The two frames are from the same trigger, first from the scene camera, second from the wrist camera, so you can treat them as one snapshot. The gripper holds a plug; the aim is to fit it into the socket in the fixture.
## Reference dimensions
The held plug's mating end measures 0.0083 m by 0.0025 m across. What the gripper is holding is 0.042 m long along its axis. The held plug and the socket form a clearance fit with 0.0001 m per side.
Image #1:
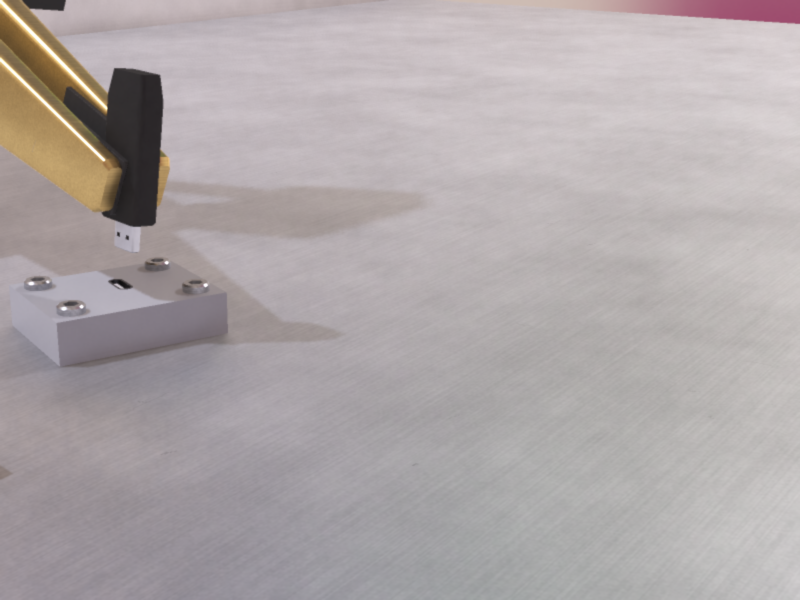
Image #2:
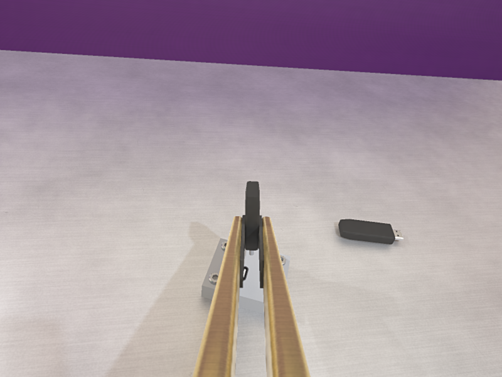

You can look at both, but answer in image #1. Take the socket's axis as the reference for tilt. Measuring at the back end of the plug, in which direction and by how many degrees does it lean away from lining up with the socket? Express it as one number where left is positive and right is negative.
-6°
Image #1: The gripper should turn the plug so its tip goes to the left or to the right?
So the tip goes to the right.
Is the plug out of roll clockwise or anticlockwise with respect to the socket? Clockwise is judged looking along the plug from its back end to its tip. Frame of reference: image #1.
anticlockwise
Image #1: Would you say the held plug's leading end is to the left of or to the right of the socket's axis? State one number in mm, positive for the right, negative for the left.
1.9
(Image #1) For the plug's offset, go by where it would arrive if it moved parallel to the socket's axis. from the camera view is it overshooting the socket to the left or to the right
to the right
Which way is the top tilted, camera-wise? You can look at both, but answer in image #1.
Away from the camera.
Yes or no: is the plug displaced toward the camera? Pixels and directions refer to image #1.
Yes
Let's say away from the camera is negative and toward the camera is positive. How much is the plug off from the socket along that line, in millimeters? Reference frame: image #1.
+7.7 mm
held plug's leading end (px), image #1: (126, 249)
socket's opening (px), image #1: (120, 284)
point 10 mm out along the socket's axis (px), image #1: (118, 245)
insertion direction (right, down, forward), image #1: [-0.01, 0.95, 0.31]
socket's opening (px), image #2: (243, 273)
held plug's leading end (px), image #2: (251, 249)
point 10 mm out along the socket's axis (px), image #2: (246, 261)
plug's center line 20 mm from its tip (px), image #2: (252, 223)
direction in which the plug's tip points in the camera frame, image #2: [-0.01, 0.78, 0.63]
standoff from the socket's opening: 11.0 mm
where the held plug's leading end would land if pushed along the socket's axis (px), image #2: (249, 262)
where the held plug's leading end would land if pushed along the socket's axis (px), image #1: (129, 293)
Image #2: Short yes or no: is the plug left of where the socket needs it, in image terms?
No
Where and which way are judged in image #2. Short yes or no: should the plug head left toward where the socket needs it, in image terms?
Yes
